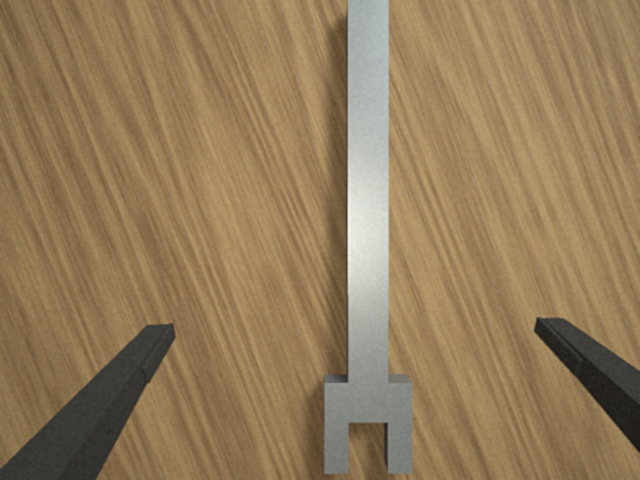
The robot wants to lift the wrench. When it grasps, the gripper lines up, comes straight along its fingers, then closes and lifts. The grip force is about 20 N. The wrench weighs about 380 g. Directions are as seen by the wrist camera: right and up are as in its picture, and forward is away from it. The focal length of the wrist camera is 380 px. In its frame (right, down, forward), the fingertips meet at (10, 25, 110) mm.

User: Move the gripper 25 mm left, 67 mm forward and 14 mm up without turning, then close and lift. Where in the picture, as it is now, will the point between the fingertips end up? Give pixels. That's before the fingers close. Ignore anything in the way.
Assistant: (287, 264)

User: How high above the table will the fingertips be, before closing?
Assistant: 6 mm

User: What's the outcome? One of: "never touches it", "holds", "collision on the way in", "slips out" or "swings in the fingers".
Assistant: holds
